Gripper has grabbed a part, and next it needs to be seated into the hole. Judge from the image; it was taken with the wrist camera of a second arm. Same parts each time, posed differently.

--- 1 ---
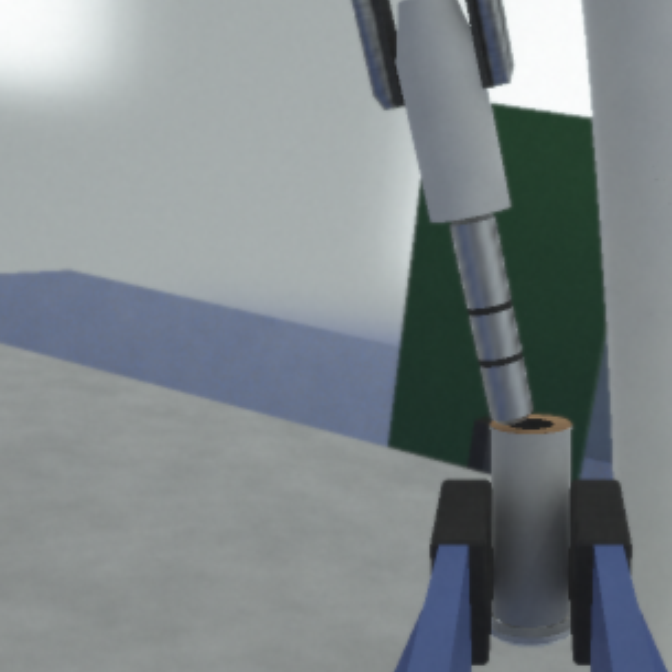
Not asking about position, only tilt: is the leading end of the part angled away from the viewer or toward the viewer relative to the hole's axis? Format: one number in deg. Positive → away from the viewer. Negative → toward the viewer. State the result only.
3
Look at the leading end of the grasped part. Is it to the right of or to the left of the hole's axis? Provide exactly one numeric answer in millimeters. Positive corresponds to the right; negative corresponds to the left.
-2.6
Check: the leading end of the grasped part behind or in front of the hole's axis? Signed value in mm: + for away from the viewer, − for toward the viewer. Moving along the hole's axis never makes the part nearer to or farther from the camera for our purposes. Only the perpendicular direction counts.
-5.3
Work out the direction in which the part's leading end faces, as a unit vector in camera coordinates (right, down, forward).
[0.19, 0.93, 0.31]
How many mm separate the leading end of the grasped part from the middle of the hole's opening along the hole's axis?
2.0 mm

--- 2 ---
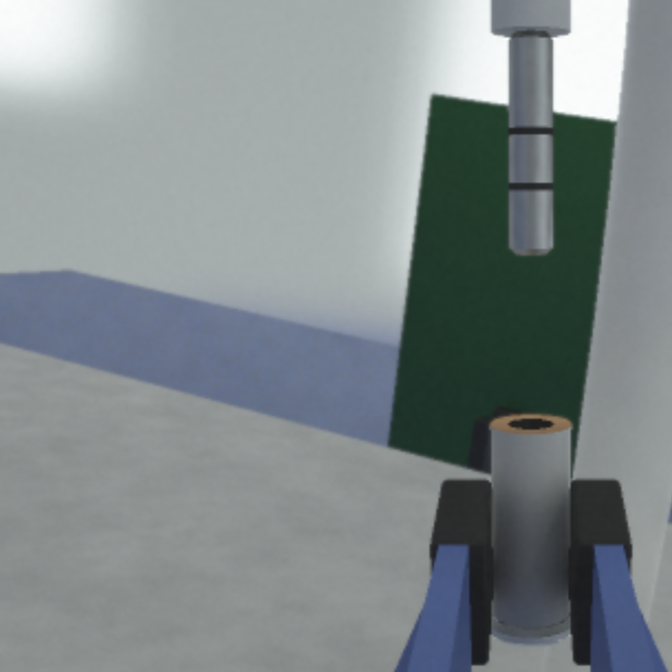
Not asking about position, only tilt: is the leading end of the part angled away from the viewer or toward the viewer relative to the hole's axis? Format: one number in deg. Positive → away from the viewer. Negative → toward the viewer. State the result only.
0
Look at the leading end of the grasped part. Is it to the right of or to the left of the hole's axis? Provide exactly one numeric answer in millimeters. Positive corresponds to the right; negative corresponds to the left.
0.0
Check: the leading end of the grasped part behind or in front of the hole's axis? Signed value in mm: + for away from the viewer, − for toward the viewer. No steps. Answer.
0.0
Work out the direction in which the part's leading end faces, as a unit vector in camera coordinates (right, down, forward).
[0.00, 0.96, 0.26]
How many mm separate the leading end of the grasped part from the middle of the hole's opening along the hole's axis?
25.5 mm

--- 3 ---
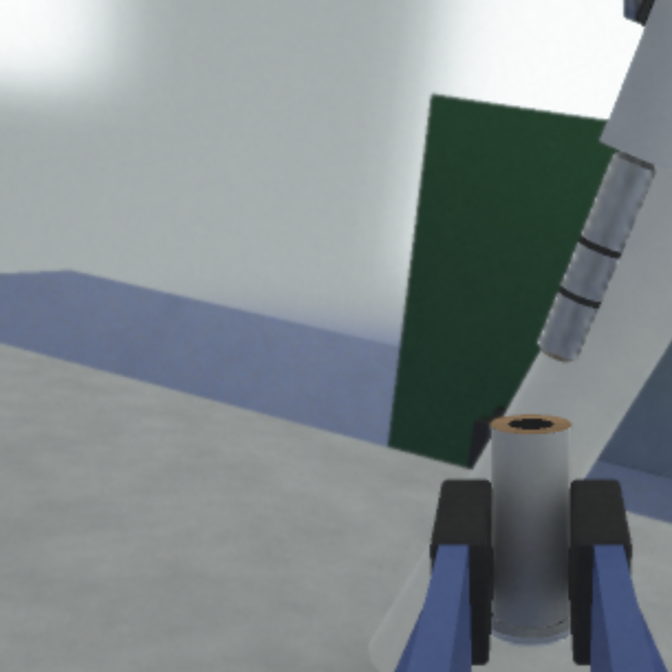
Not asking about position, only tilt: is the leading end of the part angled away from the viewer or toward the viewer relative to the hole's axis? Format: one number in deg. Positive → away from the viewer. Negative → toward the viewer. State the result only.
5
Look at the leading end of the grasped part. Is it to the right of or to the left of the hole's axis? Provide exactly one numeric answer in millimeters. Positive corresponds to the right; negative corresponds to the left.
3.6
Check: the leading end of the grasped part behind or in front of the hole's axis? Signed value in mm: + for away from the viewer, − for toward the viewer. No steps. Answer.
-3.7
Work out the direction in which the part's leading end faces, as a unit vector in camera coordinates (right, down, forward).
[-0.36, 0.87, 0.33]
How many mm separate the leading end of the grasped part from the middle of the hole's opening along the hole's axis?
11.2 mm

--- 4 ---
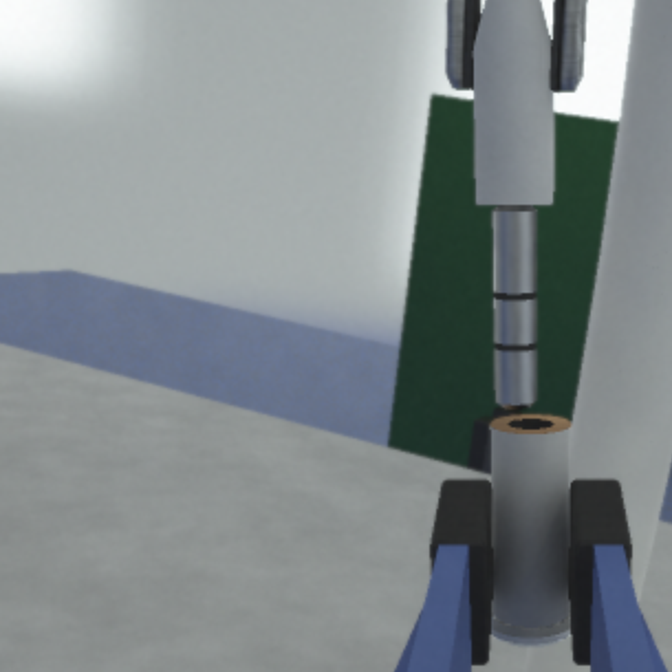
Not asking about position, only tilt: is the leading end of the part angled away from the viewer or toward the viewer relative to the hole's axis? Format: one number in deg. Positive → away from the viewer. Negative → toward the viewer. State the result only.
1
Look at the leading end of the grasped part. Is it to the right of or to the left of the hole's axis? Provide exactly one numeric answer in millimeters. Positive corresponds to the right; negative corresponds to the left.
-2.3
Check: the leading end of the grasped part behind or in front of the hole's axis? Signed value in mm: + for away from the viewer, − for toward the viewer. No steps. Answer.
0.7
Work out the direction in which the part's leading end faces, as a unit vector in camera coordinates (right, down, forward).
[0.00, 0.96, 0.28]
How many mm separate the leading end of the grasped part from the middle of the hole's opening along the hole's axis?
2.7 mm

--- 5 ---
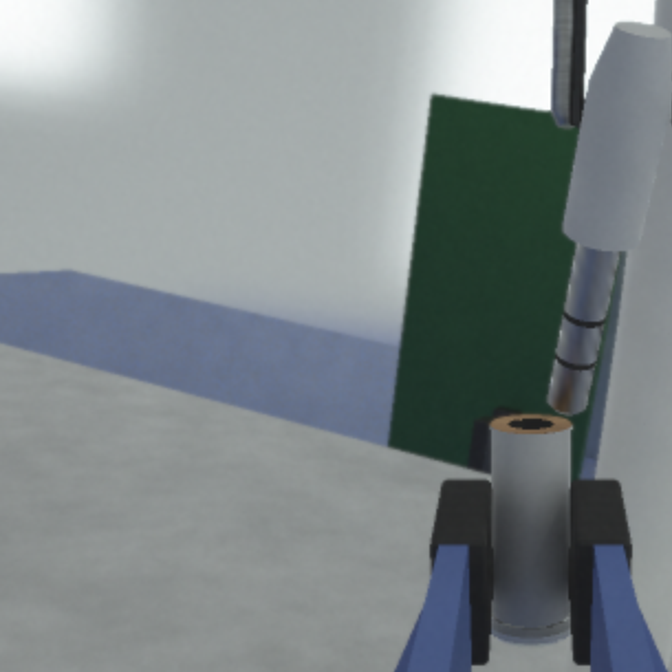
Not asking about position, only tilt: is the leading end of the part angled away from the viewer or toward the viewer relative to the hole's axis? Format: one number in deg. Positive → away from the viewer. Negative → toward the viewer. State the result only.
21
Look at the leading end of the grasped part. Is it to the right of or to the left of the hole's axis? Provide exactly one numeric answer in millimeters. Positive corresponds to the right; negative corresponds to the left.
5.4
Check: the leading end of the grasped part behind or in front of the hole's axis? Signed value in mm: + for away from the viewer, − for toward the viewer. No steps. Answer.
7.4
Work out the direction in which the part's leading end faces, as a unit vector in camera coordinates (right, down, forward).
[-0.15, 0.79, 0.59]
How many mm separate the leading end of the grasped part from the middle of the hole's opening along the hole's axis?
1.0 mm

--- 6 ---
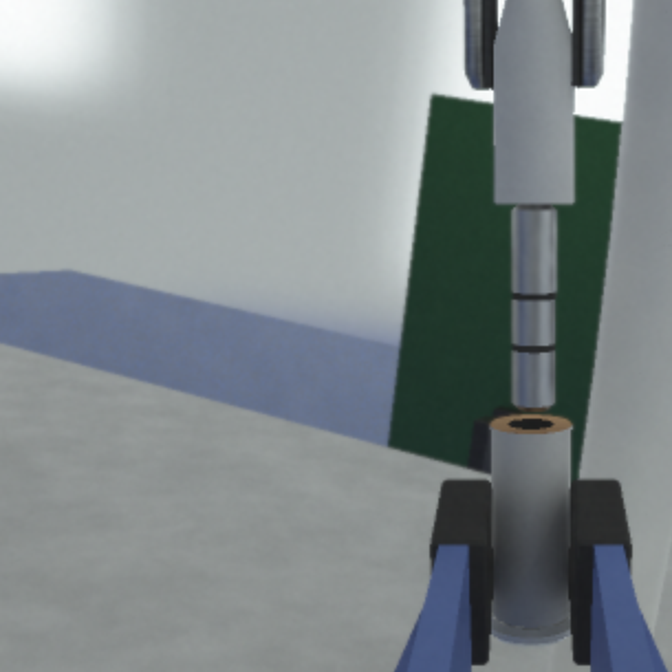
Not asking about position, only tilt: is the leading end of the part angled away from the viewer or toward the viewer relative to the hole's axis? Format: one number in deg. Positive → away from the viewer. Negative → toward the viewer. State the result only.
0
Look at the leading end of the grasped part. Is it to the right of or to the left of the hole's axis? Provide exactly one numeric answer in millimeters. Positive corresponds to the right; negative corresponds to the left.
0.4
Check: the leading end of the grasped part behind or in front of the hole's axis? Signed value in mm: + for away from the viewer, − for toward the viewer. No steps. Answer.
-1.8
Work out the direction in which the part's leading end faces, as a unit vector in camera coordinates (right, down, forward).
[0.00, 0.96, 0.26]
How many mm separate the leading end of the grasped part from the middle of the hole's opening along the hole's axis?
2.8 mm

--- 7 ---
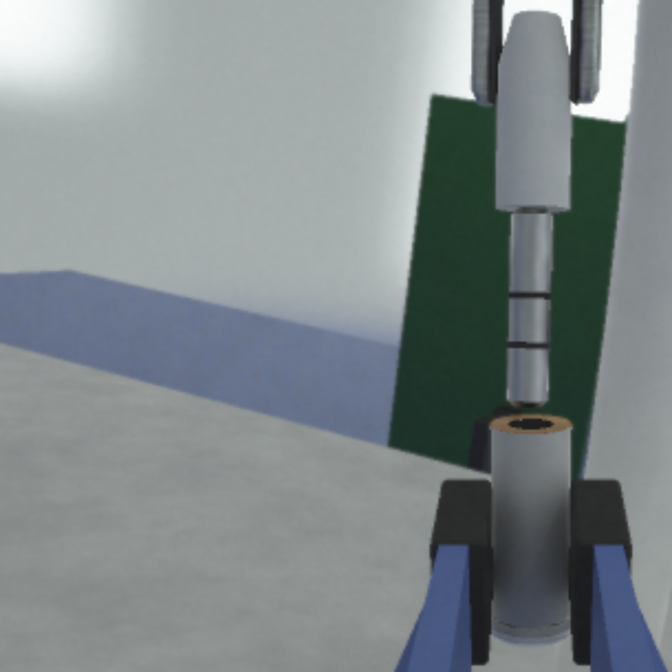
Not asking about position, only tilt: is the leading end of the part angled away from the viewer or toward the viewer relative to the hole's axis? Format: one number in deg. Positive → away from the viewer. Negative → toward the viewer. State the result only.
-7
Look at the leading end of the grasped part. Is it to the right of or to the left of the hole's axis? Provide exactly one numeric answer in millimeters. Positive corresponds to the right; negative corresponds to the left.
-0.6
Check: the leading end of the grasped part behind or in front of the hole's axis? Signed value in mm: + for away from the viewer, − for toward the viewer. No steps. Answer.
3.6
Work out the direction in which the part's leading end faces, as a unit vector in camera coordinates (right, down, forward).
[-0.02, 0.99, 0.14]
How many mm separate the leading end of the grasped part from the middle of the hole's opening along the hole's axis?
2.0 mm

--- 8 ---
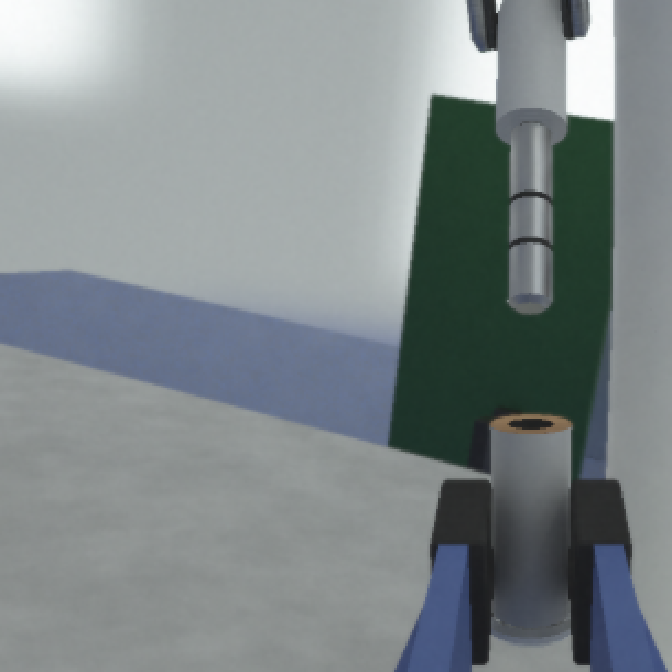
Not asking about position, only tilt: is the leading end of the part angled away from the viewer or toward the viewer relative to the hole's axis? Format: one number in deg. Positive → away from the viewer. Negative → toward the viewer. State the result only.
-31
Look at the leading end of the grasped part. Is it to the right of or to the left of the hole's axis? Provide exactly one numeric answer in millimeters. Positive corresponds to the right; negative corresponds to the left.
-0.2
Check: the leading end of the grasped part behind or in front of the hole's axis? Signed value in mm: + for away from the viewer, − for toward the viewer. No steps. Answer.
-1.2
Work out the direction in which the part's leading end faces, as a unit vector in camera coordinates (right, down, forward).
[-0.01, 0.96, -0.26]
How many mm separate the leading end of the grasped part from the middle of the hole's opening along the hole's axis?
17.8 mm
